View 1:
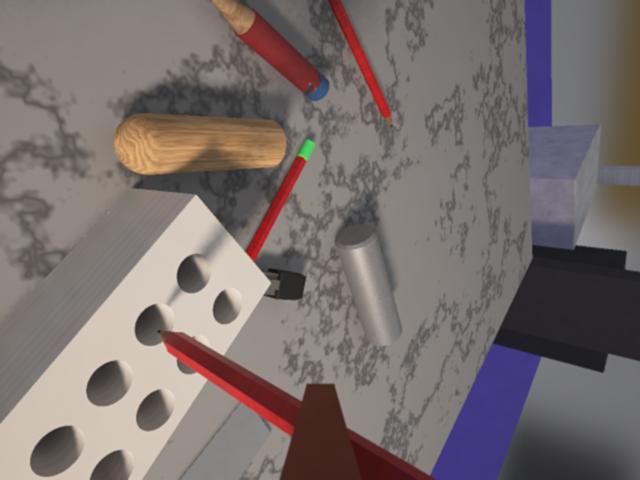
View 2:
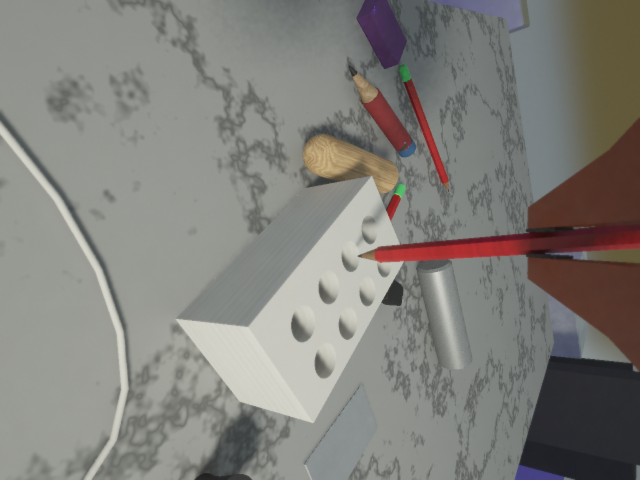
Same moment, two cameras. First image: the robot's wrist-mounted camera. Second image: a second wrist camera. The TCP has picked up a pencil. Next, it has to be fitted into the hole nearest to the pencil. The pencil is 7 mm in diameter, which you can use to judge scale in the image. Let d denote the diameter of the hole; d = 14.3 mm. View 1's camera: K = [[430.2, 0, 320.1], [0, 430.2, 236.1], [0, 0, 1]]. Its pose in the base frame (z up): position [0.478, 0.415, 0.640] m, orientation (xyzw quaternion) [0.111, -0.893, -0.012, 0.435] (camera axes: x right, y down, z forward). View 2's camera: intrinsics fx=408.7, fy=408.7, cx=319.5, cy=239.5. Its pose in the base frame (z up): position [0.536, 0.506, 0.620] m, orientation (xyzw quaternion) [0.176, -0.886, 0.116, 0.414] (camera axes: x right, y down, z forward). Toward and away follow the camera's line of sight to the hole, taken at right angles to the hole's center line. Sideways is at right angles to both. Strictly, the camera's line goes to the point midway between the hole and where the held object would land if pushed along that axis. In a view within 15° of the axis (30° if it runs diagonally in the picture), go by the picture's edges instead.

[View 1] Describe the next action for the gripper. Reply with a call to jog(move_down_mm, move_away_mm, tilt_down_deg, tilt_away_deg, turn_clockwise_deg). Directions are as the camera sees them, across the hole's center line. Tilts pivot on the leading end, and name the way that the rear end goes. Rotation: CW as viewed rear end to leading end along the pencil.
jog(-1.4, 1.6, -3, 6, 0)
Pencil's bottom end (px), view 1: (158, 331)
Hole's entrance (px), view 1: (155, 324)
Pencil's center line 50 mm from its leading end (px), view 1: (249, 388)
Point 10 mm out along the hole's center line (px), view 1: (172, 332)
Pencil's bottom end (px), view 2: (357, 256)
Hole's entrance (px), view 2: (350, 256)
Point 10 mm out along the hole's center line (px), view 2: (369, 255)
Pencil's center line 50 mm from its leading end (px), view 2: (464, 248)
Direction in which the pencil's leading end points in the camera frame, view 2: [-0.70, 0.08, 0.71]
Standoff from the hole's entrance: 5 mm
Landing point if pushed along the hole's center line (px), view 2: (348, 256)
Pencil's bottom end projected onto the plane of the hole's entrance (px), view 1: (149, 327)
